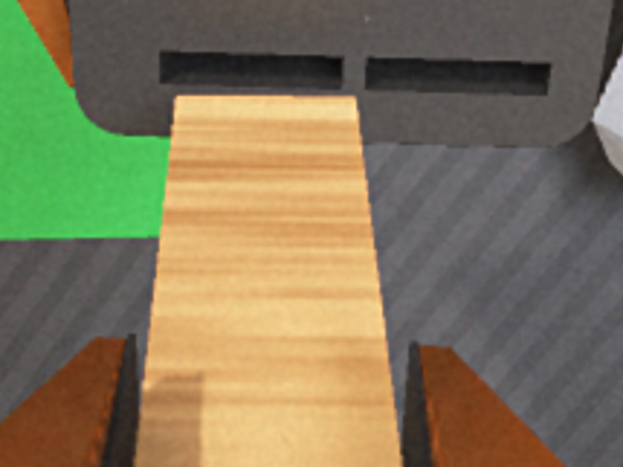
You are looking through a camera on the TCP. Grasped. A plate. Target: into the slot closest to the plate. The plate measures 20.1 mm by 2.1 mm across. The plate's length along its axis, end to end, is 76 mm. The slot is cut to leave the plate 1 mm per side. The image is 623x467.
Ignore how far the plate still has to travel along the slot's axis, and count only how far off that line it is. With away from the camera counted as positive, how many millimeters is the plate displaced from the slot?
-1 mm
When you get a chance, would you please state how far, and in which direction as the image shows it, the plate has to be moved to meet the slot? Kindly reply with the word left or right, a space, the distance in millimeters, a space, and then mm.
left 2 mm
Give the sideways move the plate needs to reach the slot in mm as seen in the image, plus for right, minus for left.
-2 mm
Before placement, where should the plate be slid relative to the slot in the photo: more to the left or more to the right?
It should be slid more to the left.
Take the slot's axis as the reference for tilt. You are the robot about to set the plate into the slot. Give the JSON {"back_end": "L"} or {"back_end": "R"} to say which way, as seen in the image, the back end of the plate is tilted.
{"back_end": "R"}
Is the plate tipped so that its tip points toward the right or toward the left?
Its tip points toward the left.
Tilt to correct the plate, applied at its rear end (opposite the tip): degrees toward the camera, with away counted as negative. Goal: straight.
3°
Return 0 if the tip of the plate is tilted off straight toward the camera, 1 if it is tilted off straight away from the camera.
0
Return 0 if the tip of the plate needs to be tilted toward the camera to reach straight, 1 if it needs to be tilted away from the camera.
1
